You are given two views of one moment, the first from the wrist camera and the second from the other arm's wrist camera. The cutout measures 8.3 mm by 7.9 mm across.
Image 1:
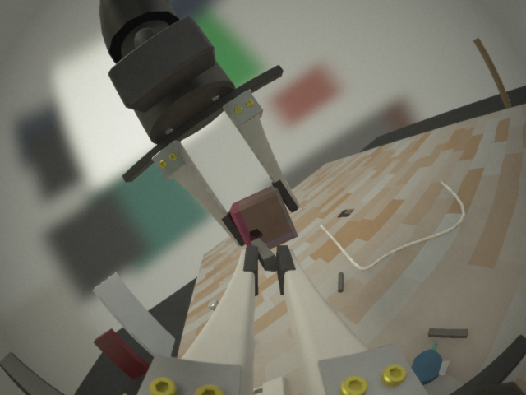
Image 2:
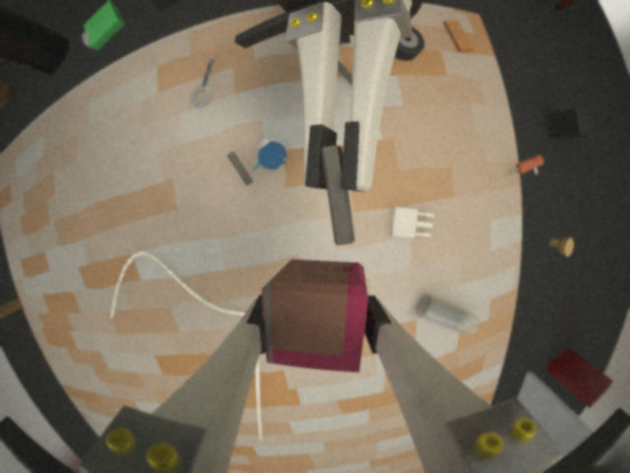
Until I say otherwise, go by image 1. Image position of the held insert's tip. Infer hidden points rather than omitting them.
(257, 244)

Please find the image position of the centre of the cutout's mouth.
(255, 235)

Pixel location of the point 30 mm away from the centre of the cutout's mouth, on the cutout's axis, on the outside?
(257, 257)

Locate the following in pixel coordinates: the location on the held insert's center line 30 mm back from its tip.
(270, 261)

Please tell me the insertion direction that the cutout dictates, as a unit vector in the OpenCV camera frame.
[-0.06, -0.14, 0.99]

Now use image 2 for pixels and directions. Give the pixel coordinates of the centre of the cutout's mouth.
(342, 268)

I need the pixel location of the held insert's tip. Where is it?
(344, 242)

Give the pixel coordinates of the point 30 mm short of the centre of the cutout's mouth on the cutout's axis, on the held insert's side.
(345, 178)

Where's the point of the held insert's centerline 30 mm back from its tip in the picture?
(331, 154)

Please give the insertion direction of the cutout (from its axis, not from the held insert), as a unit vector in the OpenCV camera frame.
[-0.02, 0.99, 0.15]

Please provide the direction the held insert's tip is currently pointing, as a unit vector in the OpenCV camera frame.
[0.15, 0.97, 0.18]

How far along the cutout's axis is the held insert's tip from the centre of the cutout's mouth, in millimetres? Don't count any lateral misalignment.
8.5 mm

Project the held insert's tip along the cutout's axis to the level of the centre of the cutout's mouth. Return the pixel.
(343, 266)

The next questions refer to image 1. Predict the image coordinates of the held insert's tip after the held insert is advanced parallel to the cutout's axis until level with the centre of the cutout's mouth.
(257, 239)

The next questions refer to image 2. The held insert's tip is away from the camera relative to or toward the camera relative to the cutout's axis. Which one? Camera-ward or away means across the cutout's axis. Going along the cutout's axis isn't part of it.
Away

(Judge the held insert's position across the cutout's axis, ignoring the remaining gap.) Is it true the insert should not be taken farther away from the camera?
Yes

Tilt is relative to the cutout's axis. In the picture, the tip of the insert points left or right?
right

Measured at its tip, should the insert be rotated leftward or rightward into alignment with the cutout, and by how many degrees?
Leftward, 10°

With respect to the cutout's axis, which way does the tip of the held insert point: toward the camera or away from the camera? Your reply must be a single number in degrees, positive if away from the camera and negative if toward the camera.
+3

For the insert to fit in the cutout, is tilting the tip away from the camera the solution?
No
